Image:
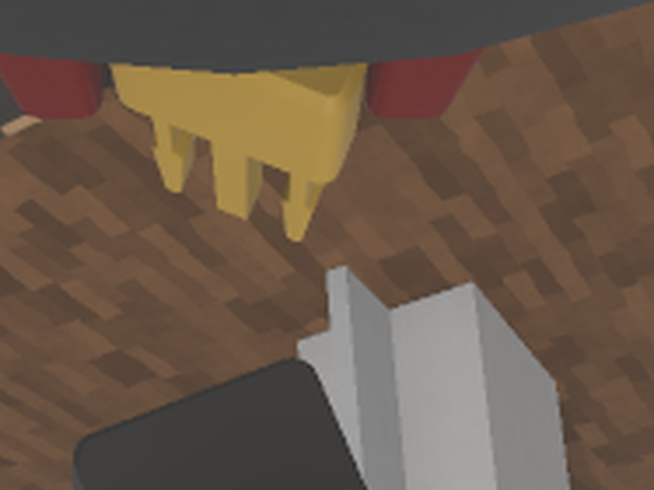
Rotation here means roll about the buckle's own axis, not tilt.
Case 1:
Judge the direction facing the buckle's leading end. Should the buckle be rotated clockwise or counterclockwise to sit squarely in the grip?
clockwise
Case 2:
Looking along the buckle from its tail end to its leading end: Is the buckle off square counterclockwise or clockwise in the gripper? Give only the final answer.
clockwise
